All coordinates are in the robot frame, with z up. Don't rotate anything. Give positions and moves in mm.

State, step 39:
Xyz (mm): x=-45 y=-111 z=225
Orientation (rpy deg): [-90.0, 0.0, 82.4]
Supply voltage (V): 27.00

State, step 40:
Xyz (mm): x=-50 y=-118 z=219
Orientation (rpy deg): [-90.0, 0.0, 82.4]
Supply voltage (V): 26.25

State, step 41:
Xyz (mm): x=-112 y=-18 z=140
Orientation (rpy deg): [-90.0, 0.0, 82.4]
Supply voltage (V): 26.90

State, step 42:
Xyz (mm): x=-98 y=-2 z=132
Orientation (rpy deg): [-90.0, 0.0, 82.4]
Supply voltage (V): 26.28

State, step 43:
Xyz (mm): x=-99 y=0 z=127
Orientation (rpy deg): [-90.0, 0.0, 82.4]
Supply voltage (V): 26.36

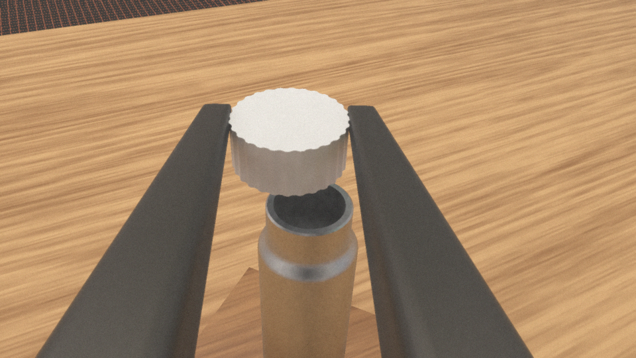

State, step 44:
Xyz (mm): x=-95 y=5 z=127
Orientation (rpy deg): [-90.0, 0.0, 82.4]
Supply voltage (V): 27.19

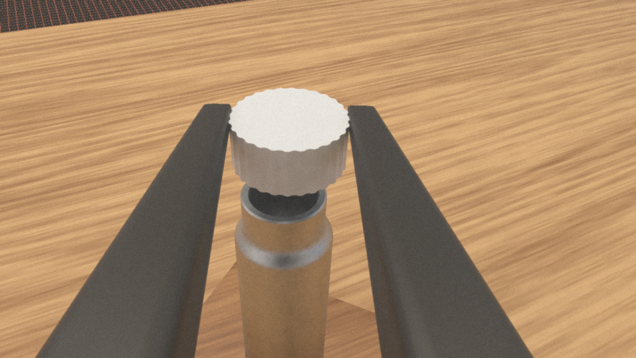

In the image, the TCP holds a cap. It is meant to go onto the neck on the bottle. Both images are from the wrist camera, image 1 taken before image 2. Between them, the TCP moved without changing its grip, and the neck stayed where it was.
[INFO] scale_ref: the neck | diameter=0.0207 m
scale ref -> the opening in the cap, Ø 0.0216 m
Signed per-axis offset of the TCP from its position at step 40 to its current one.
x=-45 y=123 z=-92
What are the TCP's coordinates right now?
x=-95 y=5 z=127
